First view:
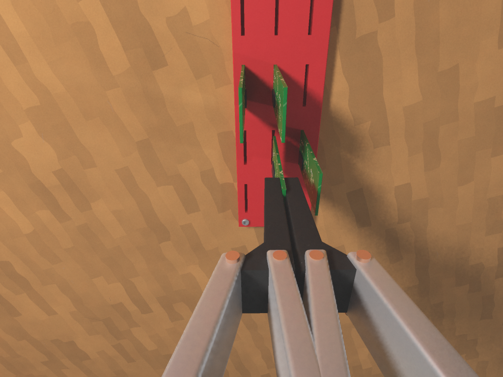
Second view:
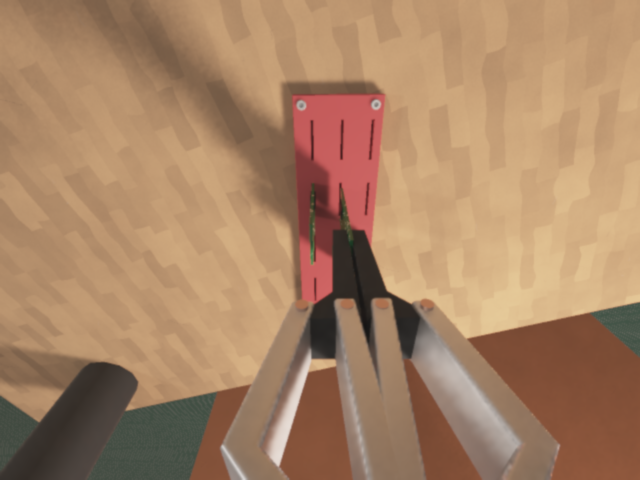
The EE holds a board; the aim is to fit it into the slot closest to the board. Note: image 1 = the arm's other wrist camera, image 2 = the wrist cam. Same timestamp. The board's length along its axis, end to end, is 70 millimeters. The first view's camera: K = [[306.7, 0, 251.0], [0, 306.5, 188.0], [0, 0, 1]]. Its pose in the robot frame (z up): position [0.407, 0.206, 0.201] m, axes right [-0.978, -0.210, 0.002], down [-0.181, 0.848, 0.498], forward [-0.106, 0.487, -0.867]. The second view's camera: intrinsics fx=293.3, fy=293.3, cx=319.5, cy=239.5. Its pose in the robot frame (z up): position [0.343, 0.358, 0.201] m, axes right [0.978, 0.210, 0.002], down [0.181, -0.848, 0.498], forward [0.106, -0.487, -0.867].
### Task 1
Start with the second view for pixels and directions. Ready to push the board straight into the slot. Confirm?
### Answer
Yes. It's lined up and straight, so push it straight in.
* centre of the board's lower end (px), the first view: (273, 153)
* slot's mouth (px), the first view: (273, 147)
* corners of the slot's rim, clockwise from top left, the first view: (271, 130), (275, 130), (274, 164), (271, 164)
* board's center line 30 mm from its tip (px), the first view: (277, 174)
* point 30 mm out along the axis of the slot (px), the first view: (276, 166)
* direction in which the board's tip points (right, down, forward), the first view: [0.00, -0.49, 0.87]
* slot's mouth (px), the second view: (340, 199)
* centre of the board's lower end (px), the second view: (341, 204)
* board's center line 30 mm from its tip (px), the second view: (344, 224)
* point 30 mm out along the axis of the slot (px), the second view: (343, 217)
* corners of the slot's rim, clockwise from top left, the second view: (339, 182), (342, 182), (341, 215), (338, 215)
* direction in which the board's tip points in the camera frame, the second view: [0.00, -0.50, 0.86]
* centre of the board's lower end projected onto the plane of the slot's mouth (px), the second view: (340, 199)
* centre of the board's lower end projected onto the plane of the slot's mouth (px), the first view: (272, 148)
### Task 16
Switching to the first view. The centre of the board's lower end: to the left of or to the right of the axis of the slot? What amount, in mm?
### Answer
0 mm
